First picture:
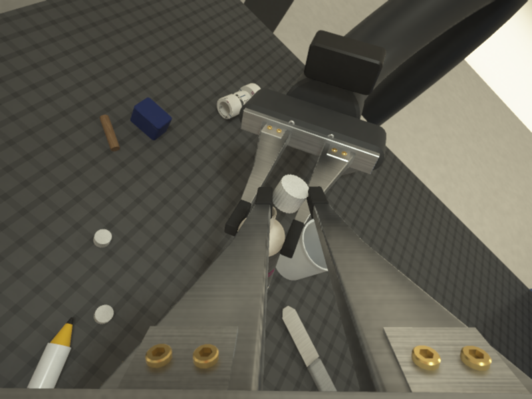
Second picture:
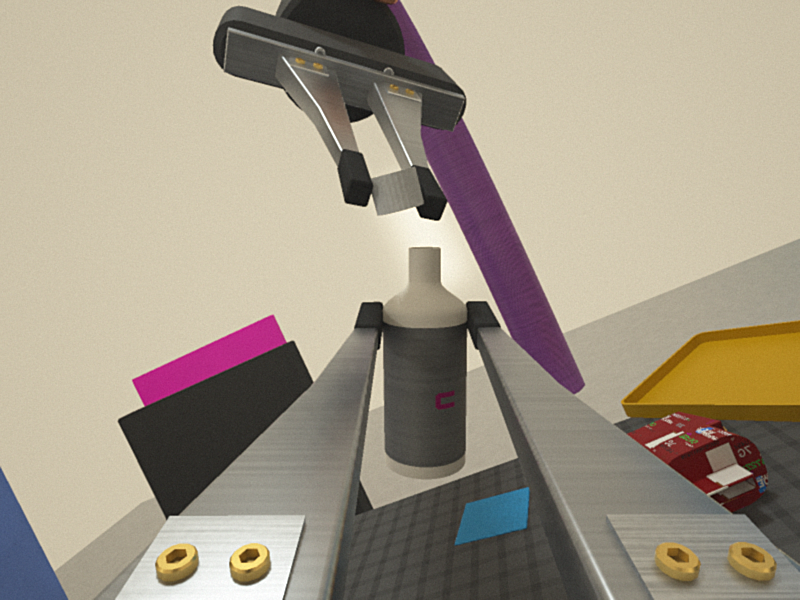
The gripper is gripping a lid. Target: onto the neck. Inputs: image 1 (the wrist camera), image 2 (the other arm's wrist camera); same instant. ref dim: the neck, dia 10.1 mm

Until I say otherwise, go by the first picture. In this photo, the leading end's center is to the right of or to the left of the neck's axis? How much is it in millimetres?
Right, 7 mm

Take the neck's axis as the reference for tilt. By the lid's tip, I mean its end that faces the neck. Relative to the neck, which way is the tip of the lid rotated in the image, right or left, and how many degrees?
Left, 15 degrees

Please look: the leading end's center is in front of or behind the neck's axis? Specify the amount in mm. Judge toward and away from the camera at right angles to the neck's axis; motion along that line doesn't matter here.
In front, 1 mm

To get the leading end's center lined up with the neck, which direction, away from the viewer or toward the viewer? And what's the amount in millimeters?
Away, 1 mm

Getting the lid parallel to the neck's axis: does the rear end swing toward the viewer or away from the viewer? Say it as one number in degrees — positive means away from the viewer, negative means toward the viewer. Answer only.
-3
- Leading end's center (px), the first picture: [285, 201]
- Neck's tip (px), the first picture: [267, 211]
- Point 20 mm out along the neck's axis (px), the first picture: [273, 184]
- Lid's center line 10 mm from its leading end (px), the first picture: [294, 188]
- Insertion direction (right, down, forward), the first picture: [-0.16, 0.67, 0.73]
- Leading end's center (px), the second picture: [400, 209]
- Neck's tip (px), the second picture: [424, 247]
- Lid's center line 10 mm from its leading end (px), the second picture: [392, 176]
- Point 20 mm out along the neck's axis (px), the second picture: [424, 181]
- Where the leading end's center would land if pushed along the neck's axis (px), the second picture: [400, 247]
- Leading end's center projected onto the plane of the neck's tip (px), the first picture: [280, 216]

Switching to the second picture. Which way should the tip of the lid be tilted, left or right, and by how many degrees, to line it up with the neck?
Left, 14 degrees

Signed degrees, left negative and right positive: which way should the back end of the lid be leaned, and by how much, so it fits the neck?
+14°
